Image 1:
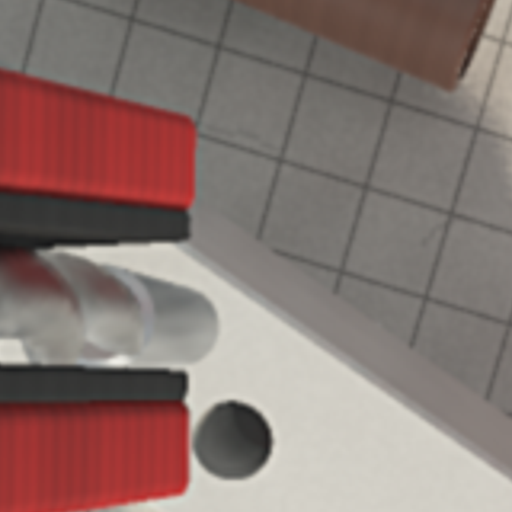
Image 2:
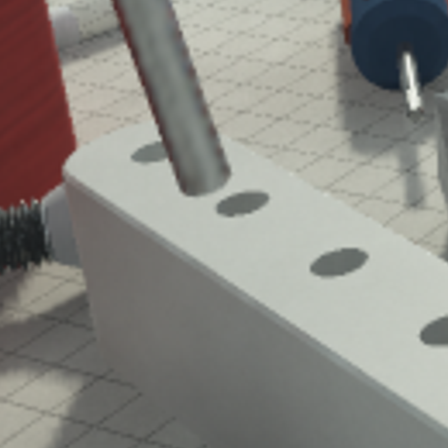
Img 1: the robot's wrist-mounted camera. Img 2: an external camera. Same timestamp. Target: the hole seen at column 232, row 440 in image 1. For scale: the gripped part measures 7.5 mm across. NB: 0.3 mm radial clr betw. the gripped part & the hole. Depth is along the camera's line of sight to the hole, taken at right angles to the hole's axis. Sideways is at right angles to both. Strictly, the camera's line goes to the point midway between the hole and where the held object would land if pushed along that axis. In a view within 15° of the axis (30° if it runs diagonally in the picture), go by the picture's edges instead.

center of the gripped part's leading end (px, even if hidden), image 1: [179, 326]
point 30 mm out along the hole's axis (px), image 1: [156, 499]
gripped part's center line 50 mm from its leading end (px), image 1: [53, 312]
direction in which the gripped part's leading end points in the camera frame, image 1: [-0.10, -0.02, 0.99]
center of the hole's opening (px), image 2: [242, 203]
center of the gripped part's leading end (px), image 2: [207, 185]
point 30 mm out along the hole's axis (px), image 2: [207, 23]
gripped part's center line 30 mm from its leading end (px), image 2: [143, 6]
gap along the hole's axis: 9.5 mm
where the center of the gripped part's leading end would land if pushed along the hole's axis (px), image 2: [219, 243]
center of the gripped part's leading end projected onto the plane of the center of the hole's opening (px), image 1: [202, 318]
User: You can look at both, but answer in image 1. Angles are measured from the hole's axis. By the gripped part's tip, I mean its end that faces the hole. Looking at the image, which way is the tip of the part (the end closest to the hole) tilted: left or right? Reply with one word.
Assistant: left
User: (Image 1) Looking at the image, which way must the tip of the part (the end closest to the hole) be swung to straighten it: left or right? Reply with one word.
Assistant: right
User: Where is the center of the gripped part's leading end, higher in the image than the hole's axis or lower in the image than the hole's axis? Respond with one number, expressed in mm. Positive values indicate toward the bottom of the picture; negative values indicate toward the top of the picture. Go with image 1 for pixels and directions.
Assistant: -12.3
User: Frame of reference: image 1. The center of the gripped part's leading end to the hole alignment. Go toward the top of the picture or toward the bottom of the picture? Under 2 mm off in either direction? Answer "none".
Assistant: down
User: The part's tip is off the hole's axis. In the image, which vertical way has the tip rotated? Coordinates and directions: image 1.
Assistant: Down
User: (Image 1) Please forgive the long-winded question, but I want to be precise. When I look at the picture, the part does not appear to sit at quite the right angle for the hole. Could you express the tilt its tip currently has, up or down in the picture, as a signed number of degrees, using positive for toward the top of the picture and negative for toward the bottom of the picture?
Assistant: -5.7°
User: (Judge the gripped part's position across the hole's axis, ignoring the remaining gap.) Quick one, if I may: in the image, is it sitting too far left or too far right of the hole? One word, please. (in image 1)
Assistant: left
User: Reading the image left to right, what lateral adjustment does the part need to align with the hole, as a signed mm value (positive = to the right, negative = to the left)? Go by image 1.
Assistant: +2.6 mm
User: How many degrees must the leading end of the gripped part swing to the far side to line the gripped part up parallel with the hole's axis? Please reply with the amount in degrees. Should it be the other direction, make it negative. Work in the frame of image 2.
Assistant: -2.2
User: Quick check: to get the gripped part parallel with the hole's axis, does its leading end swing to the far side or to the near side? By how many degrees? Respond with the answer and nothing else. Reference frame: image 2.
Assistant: near side, 2.2°
